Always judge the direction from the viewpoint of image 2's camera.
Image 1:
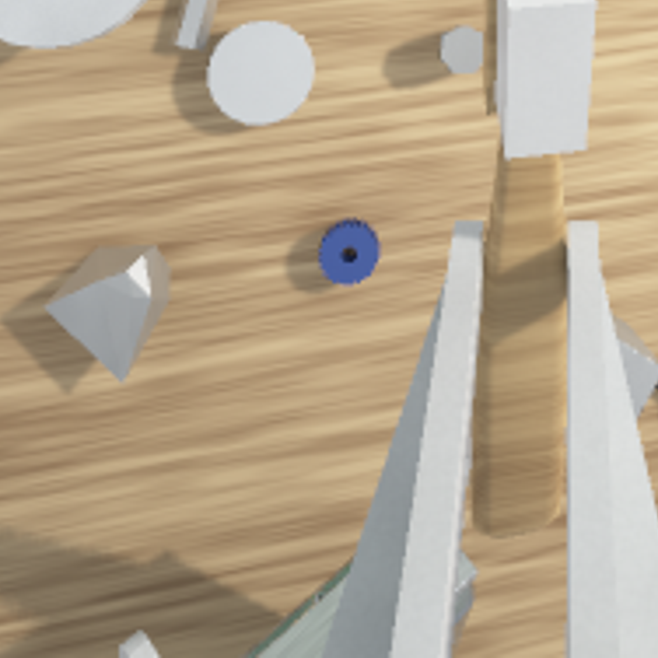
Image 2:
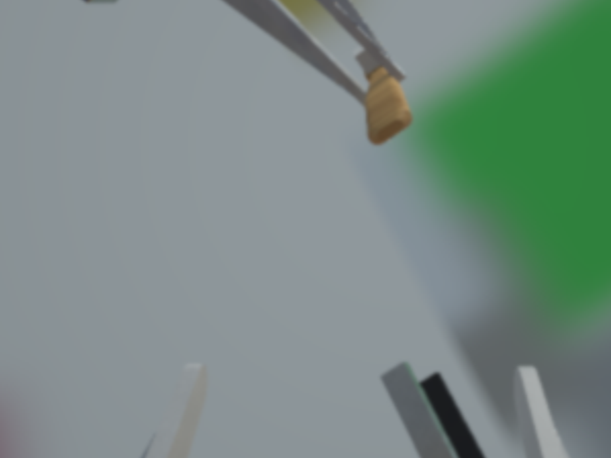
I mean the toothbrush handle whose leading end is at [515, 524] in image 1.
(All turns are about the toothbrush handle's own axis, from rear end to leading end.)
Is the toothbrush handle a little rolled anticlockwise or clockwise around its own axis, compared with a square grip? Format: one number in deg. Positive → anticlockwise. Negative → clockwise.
-10.1
